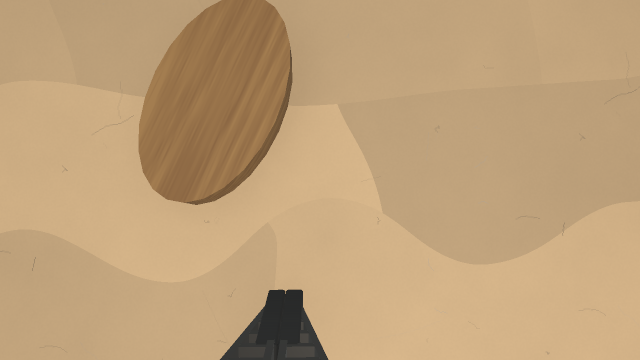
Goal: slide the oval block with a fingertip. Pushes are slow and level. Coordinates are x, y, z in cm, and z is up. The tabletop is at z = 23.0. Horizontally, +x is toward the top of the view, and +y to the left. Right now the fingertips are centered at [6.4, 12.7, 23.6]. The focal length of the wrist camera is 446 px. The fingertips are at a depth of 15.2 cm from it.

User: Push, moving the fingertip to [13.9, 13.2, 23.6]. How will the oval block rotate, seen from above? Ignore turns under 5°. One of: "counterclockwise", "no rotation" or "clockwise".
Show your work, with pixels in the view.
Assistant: The push goes from [285, 302] to [273, 86].
In the view, it goes mostly up.
The center of mass is at [220, 102].
The push's line passes right of the center of mass.
Pushing up, right of the center of mass, turns it counterclockwise.
Answer: counterclockwise
